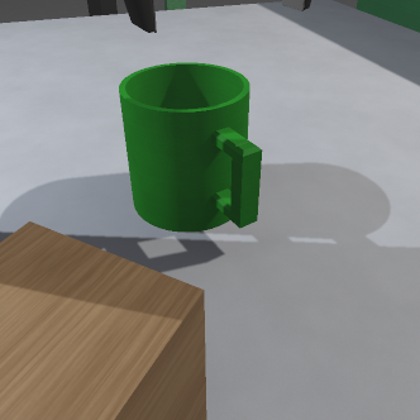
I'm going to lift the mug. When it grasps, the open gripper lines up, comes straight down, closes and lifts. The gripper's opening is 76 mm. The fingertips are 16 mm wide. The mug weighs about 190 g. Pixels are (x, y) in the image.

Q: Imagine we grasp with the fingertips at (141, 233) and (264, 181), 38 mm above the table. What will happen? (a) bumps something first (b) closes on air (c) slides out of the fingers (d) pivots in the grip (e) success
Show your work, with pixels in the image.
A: Way in: clear.
The fingers overlap it by 29 mm from their tips.
Width at the pads: 15 mm
Once gripped, the pads press on it head-on.
Weight: about 190 g
Center of mass: (192, 157), 53 mm horizontally from the middle of where it's gripped
The pads can hold that.
Answer: e
